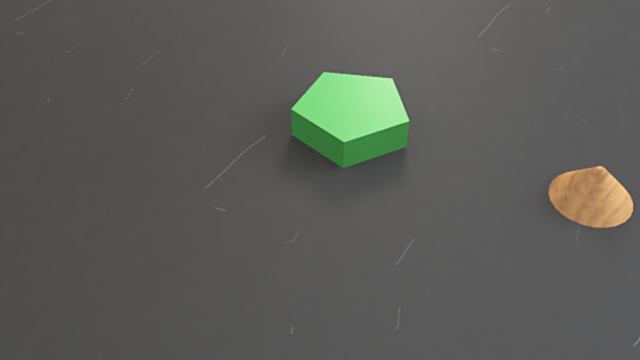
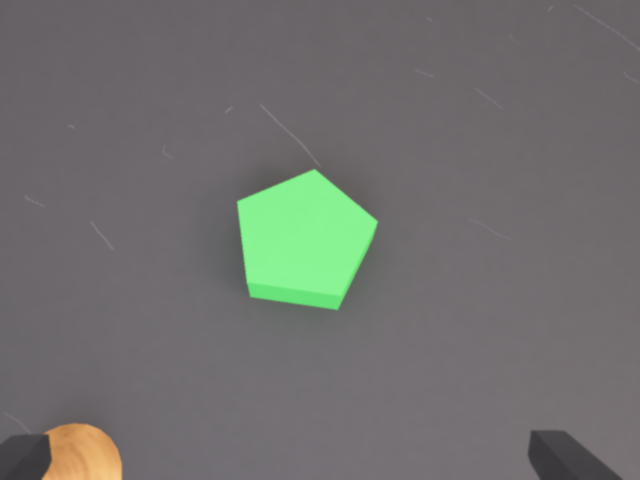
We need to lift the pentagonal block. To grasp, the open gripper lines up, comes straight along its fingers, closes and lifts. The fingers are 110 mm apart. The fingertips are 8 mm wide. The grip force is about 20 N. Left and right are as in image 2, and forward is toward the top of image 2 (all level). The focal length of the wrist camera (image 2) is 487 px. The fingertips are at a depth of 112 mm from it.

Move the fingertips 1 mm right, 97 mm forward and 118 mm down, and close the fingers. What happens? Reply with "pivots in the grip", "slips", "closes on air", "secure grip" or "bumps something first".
secure grip
